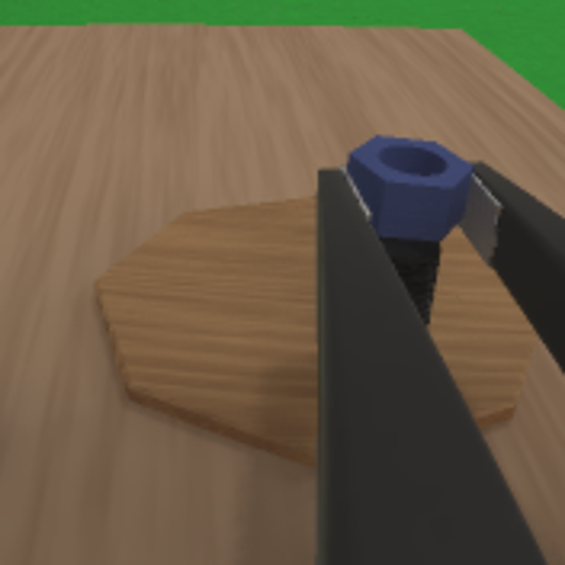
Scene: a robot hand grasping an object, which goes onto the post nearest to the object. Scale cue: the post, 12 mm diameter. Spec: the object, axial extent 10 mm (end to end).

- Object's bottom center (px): (402, 213)
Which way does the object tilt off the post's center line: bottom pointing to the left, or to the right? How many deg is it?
Left, 4°
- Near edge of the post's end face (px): (407, 258)
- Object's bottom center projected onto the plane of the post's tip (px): (398, 244)
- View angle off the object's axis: 63°
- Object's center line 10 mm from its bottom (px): (412, 161)
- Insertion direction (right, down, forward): [-0.01, 0.94, 0.34]
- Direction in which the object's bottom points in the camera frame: [-0.07, 0.93, 0.36]
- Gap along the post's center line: 6.2 mm
